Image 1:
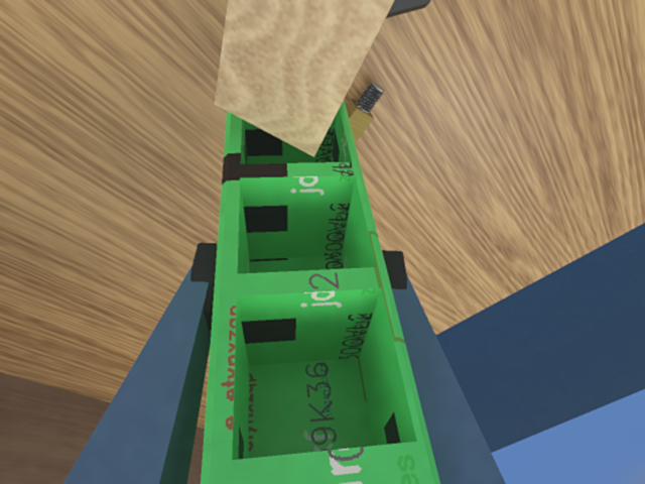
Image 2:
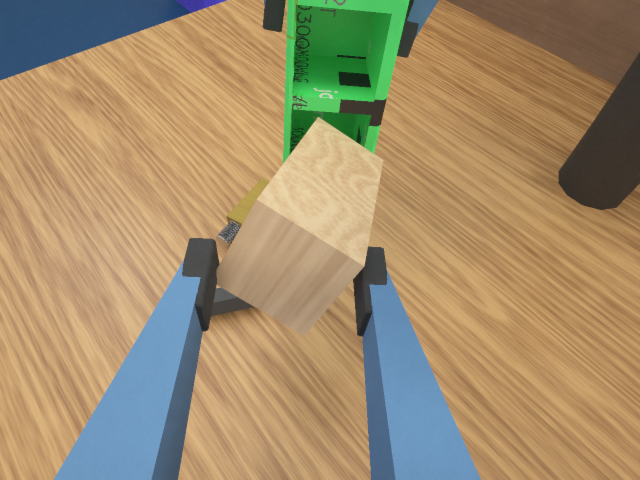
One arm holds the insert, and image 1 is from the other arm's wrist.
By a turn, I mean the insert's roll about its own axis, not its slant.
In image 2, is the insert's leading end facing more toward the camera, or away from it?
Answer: away
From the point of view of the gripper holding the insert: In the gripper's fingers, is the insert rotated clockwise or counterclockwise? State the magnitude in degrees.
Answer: clockwise, 26°
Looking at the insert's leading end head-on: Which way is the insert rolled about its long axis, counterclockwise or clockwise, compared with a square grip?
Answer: counterclockwise
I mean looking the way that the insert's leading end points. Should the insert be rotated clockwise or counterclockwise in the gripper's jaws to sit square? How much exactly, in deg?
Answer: counterclockwise, 26°
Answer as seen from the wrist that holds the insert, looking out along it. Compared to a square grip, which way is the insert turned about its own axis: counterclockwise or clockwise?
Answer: clockwise
